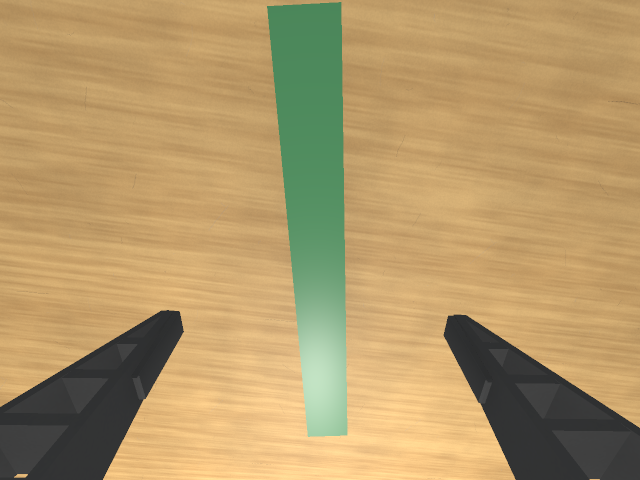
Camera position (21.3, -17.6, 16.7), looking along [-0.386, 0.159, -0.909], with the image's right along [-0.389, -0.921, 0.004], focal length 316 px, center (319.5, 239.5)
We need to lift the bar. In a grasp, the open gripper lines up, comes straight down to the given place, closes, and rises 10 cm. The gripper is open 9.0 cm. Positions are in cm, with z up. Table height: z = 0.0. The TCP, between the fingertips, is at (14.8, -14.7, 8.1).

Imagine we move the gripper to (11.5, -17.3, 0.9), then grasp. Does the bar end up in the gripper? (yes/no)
no

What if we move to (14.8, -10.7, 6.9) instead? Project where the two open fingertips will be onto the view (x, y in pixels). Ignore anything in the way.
(108, 332) and (335, 336)

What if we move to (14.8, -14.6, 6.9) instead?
(192, 300) and (430, 304)

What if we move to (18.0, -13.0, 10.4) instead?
(14, 310) and (382, 315)

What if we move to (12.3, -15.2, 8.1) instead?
(232, 366) and (475, 369)

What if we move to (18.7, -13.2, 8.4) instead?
(59, 245) and (368, 251)

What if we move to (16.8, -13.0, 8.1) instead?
(102, 292) and (379, 296)

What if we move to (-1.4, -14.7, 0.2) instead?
(340, 409) and (457, 410)

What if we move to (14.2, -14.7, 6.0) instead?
(210, 298) and (429, 301)
